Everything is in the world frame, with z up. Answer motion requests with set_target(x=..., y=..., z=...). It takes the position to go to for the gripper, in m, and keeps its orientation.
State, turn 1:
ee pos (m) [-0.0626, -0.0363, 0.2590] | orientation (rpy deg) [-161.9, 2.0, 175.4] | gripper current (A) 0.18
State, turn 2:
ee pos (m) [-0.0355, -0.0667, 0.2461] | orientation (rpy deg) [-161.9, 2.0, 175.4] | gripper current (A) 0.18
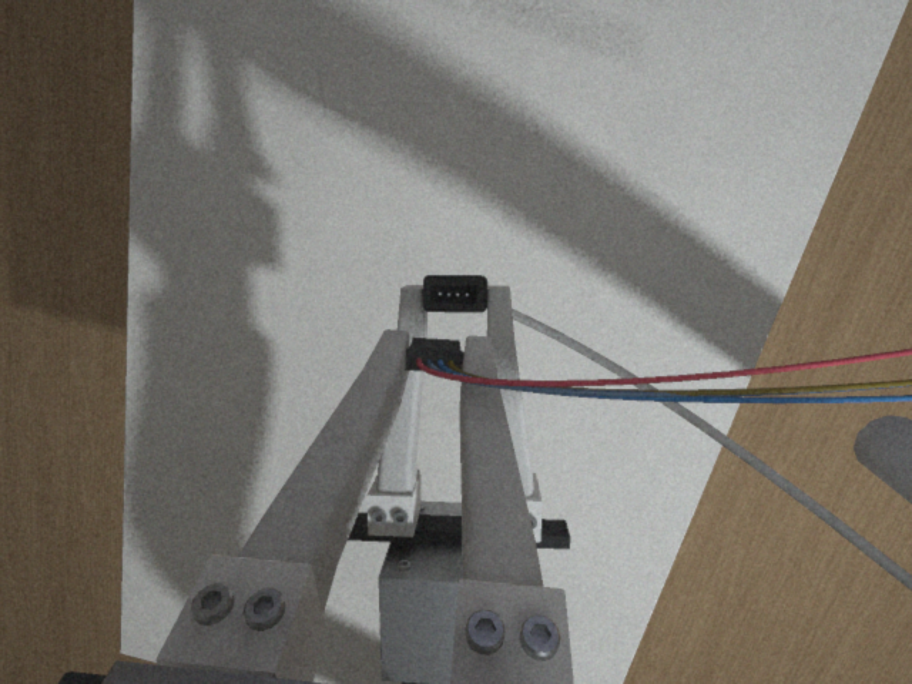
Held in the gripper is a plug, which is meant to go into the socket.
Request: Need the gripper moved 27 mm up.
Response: set_target(x=-0.0355, y=-0.0667, z=0.2731)
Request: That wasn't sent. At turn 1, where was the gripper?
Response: [-0.0626, -0.0363, 0.2590]
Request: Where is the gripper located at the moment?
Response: [-0.0355, -0.0667, 0.2461]
